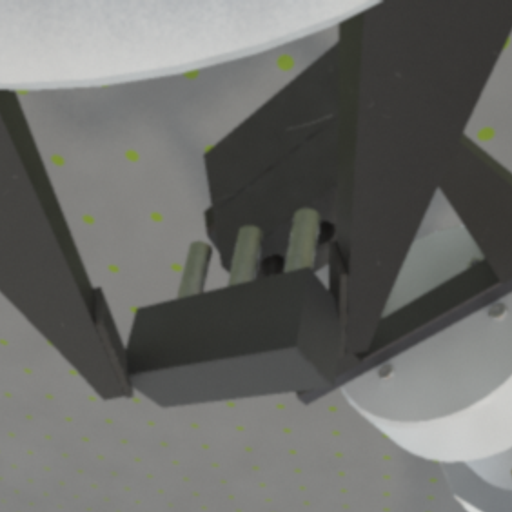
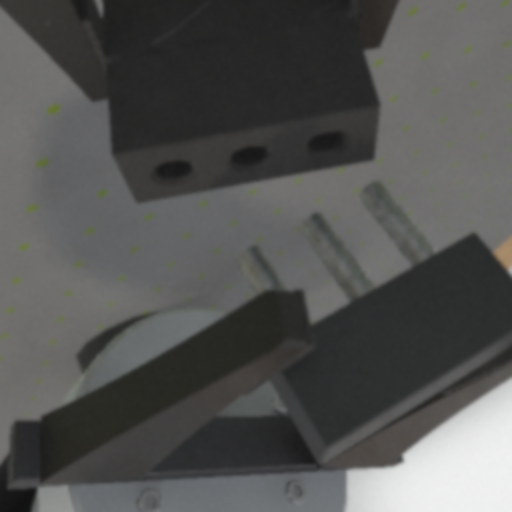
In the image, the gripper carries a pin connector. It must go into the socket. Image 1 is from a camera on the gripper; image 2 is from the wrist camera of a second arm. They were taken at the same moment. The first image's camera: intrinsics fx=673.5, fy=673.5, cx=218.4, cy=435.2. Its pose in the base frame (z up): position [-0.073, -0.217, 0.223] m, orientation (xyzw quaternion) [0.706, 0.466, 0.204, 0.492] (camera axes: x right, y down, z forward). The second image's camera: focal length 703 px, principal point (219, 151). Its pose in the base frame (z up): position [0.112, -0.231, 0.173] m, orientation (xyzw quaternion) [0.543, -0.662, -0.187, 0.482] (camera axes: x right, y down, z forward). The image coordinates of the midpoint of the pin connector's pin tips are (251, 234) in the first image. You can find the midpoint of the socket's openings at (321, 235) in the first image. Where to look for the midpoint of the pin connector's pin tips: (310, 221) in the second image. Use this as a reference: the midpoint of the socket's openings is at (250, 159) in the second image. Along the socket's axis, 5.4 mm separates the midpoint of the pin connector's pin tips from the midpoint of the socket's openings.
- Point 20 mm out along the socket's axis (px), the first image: (342, 305)
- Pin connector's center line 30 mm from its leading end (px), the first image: (222, 373)
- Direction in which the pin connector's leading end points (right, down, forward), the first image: [0.19, -0.91, 0.36]
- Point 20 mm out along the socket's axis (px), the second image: (273, 280)
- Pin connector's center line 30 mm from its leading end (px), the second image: (423, 379)
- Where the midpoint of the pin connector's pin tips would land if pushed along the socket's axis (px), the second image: (304, 193)
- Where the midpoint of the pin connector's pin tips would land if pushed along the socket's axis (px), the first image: (247, 216)
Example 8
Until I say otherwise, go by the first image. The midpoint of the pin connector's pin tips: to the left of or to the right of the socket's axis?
Left
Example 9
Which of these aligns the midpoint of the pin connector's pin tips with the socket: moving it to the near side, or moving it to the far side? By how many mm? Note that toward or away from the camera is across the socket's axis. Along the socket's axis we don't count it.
Far side, 10 mm
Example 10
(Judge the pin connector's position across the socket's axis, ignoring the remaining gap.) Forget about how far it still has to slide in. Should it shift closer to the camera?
No
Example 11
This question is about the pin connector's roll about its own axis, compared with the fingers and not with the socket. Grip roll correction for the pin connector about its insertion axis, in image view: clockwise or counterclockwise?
clockwise
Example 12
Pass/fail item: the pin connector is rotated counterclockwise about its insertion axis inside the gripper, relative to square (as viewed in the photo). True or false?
True
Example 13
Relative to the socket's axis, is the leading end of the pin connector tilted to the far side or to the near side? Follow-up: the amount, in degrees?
Near side, 8°
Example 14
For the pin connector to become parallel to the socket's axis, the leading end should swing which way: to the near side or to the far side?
Far side
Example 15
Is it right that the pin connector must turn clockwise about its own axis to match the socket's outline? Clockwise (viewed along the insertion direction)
No
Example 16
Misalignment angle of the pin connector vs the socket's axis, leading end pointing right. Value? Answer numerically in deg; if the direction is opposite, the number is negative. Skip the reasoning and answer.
20
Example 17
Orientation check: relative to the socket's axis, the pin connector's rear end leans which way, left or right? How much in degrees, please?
Left, 20°
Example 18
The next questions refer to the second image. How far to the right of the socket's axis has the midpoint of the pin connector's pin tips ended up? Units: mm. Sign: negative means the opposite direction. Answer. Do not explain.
7
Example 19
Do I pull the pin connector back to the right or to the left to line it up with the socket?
left
